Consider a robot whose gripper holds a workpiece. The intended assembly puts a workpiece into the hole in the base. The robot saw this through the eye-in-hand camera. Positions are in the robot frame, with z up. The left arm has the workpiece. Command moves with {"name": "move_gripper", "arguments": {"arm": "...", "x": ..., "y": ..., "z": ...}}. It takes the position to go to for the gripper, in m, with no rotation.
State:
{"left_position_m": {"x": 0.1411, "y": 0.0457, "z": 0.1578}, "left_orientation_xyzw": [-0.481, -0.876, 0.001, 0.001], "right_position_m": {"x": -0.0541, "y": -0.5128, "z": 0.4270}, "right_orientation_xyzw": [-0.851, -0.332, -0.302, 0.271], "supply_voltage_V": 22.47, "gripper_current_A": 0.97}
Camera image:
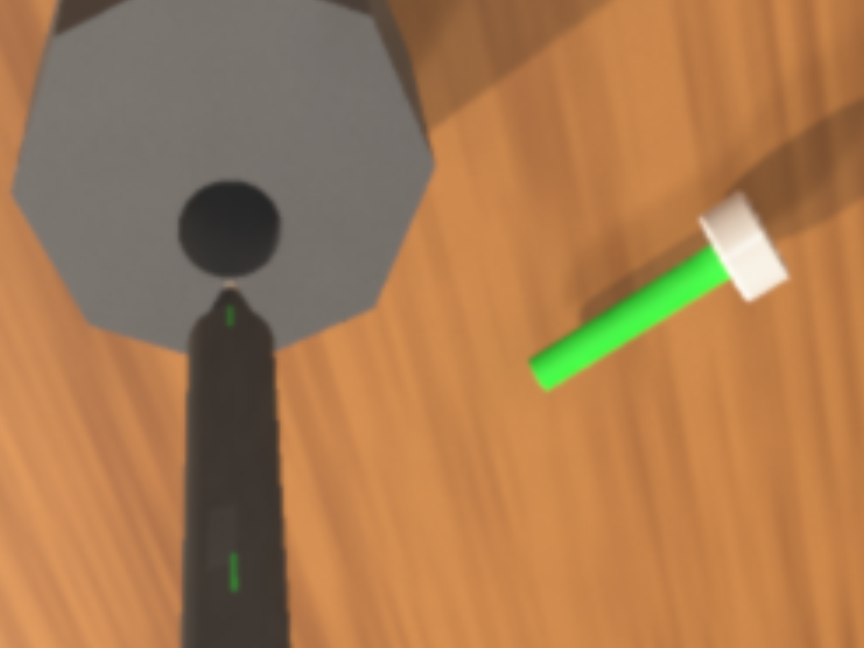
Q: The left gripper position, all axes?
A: {"x": 0.1411, "y": 0.0457, "z": 0.1578}
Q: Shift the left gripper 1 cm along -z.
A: {"name": "move_gripper", "arguments": {"arm": "left", "x": 0.1411, "y": 0.0457, "z": 0.1478}}
